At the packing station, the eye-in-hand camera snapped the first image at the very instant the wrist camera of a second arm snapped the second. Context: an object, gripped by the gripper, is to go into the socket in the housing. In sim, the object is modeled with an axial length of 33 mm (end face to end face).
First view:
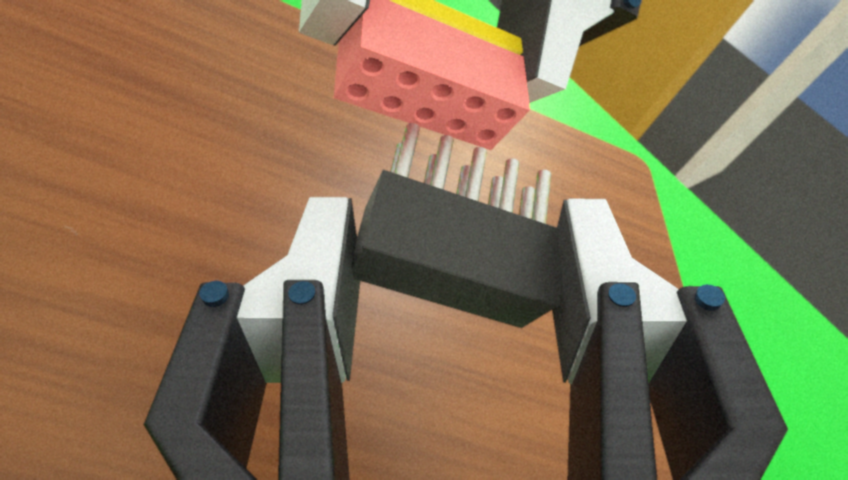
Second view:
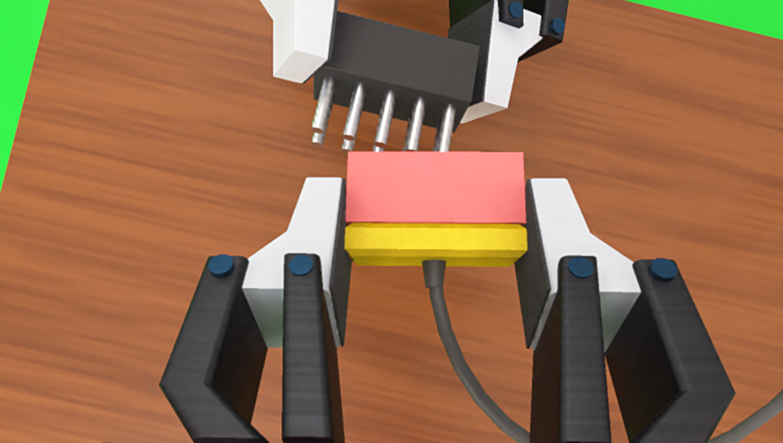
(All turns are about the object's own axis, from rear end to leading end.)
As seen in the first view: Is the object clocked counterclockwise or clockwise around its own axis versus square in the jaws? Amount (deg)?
18° clockwise

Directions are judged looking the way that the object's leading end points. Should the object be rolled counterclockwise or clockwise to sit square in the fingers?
counterclockwise

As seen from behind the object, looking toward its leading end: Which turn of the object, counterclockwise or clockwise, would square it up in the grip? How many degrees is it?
18° counterclockwise
